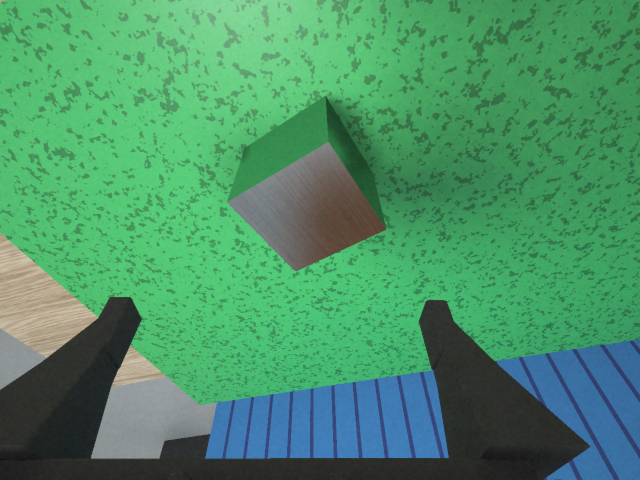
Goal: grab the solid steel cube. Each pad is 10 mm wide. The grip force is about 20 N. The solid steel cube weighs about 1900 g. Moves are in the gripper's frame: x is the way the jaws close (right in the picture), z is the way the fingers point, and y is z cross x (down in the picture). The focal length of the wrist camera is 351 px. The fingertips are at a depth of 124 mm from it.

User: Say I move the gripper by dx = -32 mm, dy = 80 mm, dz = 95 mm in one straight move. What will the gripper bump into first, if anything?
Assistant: Nothing
